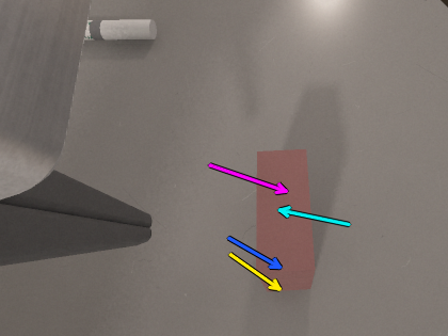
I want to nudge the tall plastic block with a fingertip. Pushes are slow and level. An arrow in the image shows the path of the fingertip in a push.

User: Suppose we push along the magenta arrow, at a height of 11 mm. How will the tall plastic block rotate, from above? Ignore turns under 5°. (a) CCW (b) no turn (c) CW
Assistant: c
